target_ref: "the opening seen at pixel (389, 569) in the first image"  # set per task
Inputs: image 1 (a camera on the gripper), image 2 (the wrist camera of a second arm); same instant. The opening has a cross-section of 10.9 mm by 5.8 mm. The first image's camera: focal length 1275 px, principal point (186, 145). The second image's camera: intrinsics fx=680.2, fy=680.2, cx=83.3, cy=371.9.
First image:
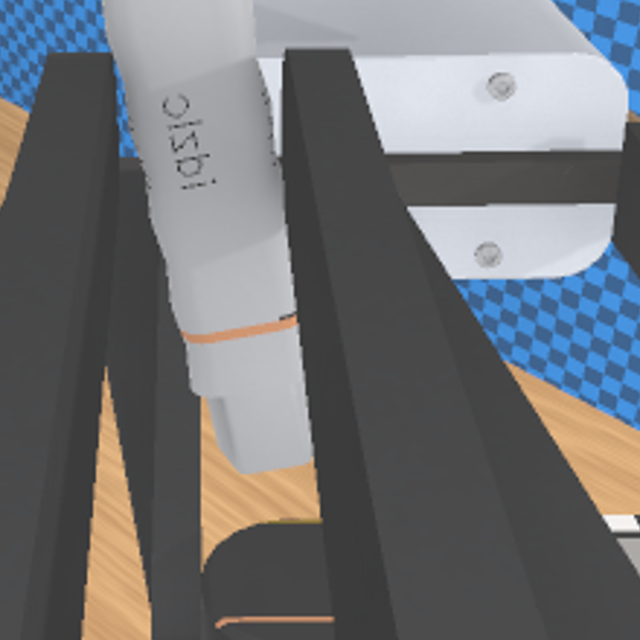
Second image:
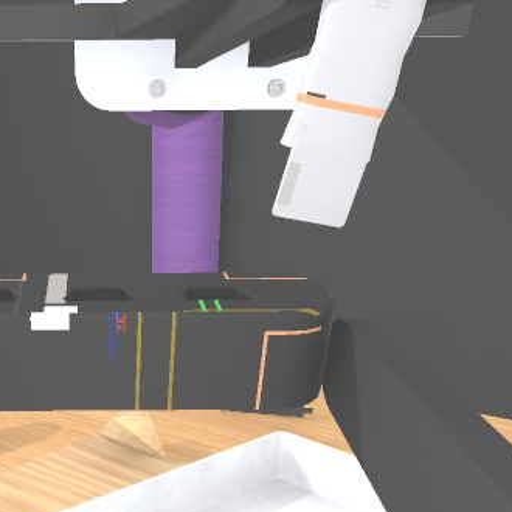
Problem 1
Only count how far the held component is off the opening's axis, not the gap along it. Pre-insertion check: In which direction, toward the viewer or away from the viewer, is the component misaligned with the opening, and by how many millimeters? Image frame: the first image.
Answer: Away from the viewer, 0.8 mm
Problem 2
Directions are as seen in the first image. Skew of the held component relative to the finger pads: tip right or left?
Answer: Right
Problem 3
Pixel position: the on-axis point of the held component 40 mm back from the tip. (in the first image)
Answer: (188, 62)
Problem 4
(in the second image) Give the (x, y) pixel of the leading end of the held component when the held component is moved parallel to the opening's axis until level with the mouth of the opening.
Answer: (291, 297)
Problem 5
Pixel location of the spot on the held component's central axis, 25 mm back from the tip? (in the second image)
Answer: (367, 24)
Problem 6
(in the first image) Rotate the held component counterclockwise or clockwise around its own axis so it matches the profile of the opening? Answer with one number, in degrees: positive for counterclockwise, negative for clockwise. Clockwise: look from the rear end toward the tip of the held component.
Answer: 0
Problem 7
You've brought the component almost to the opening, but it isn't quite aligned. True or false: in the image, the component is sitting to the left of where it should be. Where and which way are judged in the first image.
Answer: True
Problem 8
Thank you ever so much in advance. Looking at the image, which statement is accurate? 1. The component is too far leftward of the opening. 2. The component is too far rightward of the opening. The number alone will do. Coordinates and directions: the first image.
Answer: 1
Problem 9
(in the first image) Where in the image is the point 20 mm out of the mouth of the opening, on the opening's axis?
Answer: (398, 396)
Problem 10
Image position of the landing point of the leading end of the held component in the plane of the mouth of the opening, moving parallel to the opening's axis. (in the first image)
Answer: (272, 555)
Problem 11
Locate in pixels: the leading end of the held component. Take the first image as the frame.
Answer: (273, 453)
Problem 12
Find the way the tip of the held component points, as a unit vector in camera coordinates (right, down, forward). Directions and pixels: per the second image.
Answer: [-0.18, 0.87, 0.47]
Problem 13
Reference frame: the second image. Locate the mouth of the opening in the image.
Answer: (215, 292)
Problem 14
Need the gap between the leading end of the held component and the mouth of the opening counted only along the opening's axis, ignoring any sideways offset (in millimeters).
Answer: 12.3 mm
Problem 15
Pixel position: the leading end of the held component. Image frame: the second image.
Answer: (302, 216)
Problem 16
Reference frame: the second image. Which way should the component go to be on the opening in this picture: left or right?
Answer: left
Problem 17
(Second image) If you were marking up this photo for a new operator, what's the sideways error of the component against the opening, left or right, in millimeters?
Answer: Right, 11.4 mm
